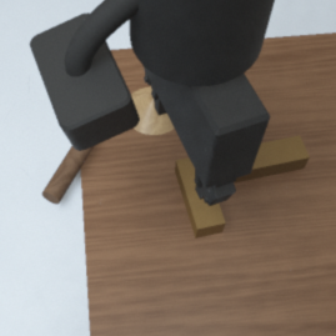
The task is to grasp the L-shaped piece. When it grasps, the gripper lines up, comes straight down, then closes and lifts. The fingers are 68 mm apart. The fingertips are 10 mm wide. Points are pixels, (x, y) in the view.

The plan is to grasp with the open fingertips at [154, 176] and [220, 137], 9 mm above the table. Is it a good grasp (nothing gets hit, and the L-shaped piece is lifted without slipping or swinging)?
No.
